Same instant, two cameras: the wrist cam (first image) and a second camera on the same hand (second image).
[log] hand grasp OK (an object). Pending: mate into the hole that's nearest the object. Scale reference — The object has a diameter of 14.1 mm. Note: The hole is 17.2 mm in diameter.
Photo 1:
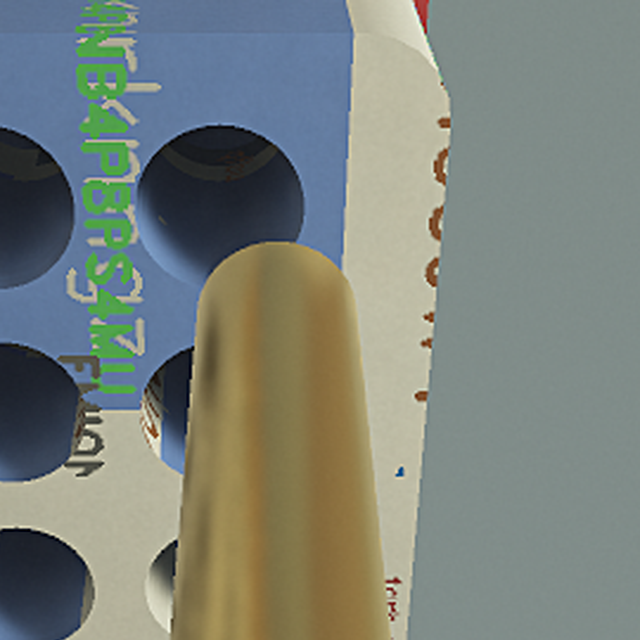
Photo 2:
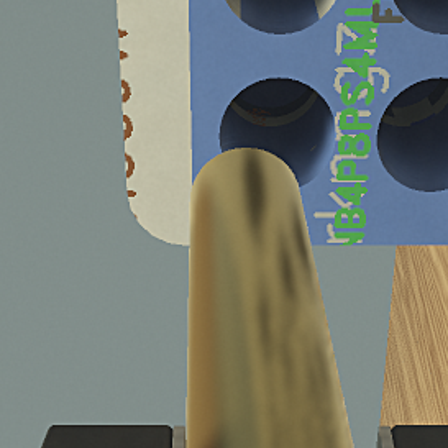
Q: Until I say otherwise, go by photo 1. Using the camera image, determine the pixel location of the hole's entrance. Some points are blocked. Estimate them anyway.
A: (219, 209)
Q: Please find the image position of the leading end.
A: (276, 309)
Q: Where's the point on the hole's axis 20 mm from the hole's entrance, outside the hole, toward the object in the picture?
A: (220, 291)
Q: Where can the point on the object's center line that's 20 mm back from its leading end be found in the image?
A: (277, 416)
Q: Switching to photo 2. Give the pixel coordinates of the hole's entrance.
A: (277, 136)
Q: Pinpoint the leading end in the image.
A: (244, 196)
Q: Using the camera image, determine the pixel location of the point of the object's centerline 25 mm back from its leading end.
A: (252, 279)
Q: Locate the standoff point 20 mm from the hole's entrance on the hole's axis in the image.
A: (282, 185)
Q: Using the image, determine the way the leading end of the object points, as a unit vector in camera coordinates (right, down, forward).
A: [-0.03, -0.53, 0.85]
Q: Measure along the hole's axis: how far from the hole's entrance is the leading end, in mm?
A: 24 mm
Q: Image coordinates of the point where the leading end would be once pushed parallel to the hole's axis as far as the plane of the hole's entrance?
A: (243, 136)
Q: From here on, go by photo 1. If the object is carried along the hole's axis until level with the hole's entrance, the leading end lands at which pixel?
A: (269, 209)
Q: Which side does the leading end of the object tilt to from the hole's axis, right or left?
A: right
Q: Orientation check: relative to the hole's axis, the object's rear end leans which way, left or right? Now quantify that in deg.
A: 2 degrees left
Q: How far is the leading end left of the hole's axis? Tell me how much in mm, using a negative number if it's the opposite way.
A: -5
